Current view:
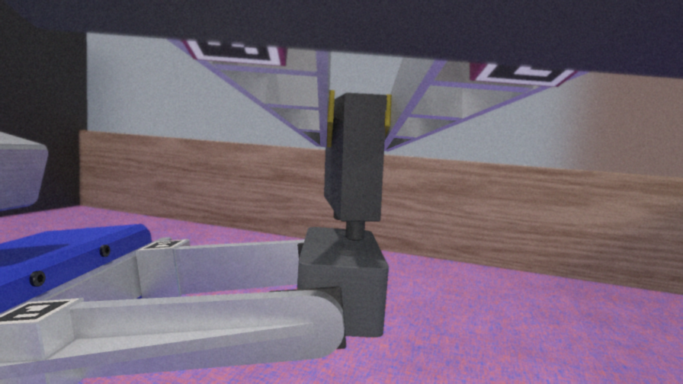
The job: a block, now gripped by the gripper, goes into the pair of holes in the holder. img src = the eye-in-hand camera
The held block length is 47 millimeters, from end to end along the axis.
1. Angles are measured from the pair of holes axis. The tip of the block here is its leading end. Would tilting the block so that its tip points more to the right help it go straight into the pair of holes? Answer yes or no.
no
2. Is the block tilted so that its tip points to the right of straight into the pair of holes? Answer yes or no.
yes
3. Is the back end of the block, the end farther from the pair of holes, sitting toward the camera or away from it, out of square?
Toward the camera
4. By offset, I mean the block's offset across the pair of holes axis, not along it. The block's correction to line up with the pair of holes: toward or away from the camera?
Toward
